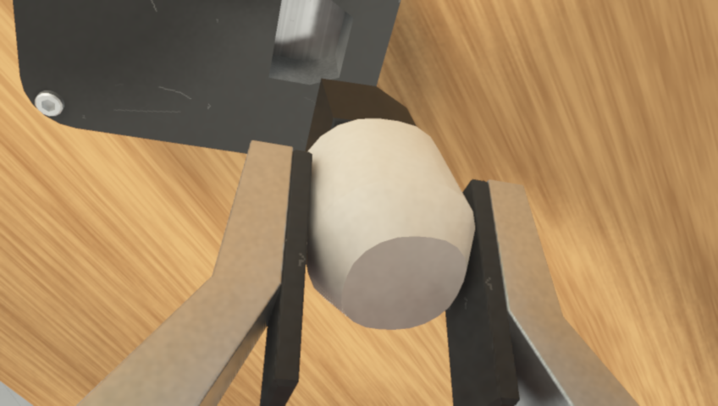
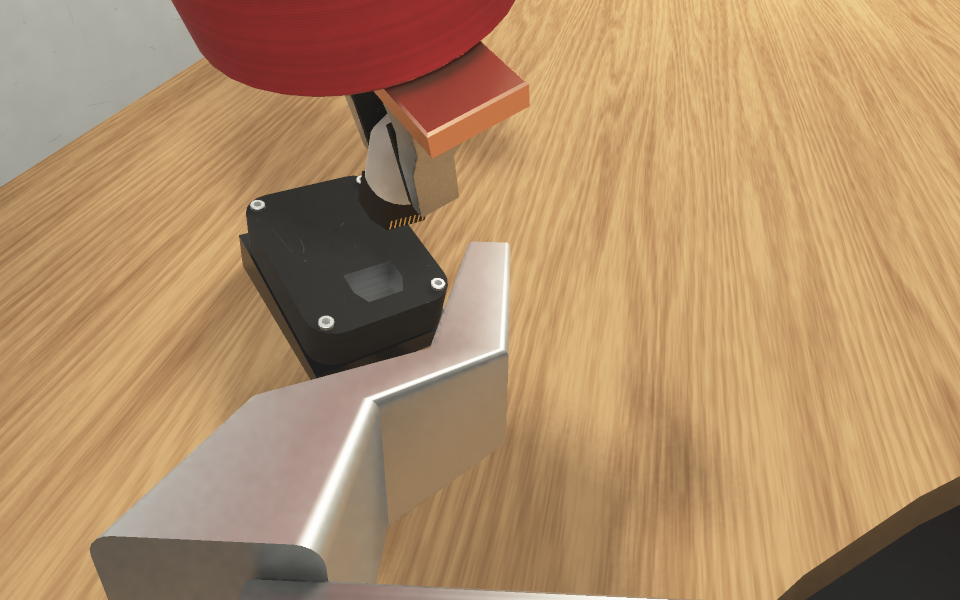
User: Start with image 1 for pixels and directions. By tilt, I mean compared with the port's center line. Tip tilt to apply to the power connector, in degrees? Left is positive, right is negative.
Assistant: -4.9°

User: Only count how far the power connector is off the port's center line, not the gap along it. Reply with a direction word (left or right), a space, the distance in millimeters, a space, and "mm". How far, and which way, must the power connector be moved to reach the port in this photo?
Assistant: left 4.9 mm

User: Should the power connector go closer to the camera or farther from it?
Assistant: Closer
